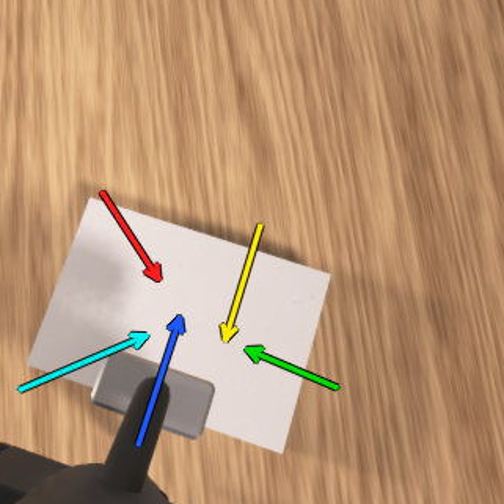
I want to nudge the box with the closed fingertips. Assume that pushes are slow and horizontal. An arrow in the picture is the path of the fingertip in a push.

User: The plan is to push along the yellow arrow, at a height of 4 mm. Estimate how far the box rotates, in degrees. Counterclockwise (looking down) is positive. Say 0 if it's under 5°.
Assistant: -23
